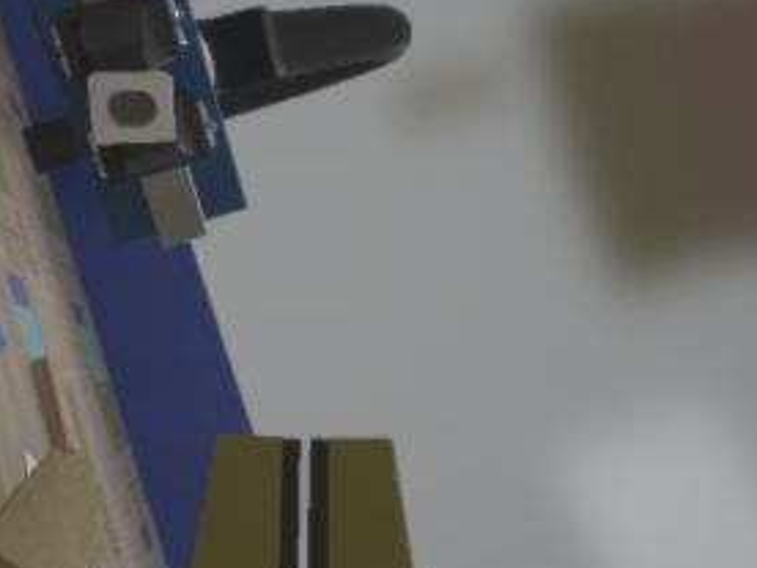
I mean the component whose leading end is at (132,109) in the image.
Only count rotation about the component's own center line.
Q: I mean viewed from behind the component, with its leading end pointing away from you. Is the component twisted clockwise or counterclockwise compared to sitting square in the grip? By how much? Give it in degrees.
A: counterclockwise, 14°
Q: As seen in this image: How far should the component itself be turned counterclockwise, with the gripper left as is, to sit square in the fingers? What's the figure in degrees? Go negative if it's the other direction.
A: 14
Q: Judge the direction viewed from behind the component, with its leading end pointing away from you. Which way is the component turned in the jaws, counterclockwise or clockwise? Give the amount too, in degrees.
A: counterclockwise, 14°
